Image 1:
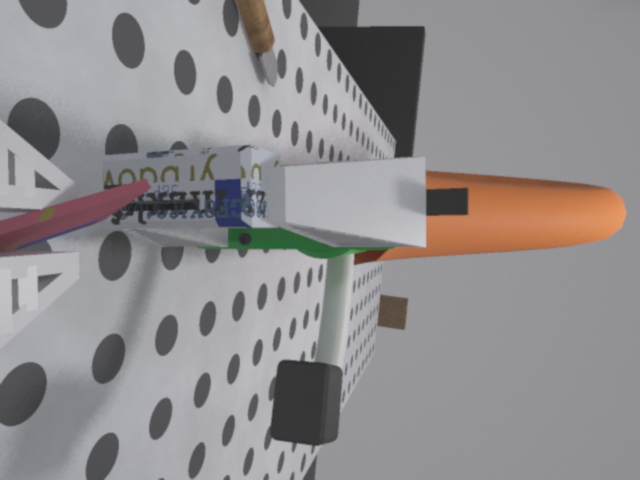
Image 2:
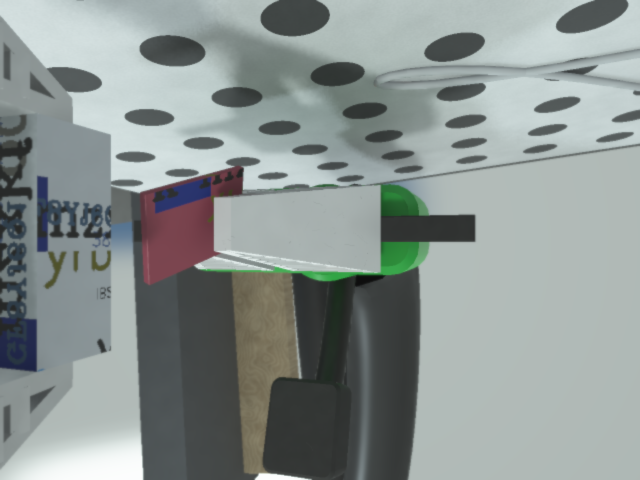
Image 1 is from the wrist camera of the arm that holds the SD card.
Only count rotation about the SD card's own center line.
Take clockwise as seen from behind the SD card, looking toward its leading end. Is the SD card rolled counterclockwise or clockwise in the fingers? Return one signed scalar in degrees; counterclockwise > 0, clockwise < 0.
16
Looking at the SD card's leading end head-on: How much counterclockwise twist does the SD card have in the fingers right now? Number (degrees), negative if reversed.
-16
